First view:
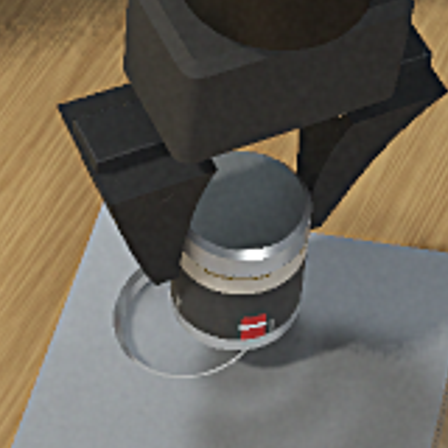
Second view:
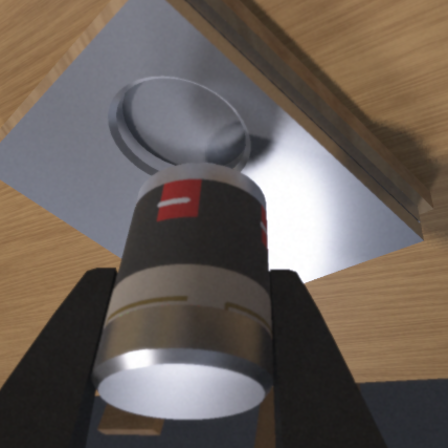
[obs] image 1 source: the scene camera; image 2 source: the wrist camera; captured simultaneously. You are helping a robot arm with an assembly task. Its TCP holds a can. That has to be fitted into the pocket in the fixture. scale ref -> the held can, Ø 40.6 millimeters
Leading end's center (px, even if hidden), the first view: (235, 299)
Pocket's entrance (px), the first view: (189, 310)
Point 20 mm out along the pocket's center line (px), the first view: (180, 277)
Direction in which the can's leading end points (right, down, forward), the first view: [-0.14, 0.64, 0.75]
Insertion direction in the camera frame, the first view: [0.03, 0.60, 0.80]
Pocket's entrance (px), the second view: (178, 137)
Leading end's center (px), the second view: (203, 200)
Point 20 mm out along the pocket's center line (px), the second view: (156, 183)
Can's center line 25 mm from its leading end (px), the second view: (195, 278)
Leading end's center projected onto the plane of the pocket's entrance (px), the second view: (214, 169)
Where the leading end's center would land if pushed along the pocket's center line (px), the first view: (240, 321)
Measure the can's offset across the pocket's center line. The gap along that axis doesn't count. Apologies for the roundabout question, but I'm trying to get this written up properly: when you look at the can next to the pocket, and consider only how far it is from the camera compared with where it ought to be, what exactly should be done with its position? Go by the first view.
Move it farther from the camera
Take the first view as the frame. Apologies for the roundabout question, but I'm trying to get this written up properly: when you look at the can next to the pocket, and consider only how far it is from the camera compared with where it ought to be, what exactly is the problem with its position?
It's too close to the camera
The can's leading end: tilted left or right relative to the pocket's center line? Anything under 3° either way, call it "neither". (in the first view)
Left
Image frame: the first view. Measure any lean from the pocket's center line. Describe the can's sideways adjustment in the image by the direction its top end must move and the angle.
Left, 10°
